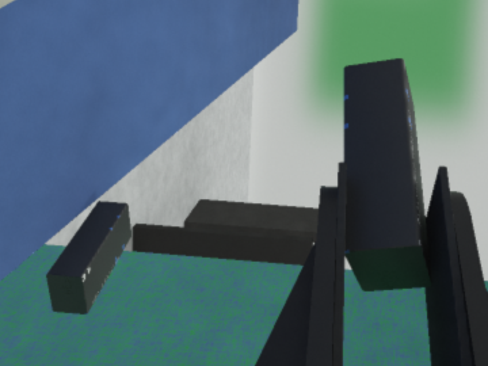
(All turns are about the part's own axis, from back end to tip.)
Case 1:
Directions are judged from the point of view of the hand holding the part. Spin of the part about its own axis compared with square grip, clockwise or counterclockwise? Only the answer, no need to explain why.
Counterclockwise
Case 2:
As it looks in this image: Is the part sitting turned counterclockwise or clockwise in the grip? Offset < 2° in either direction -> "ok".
Counterclockwise
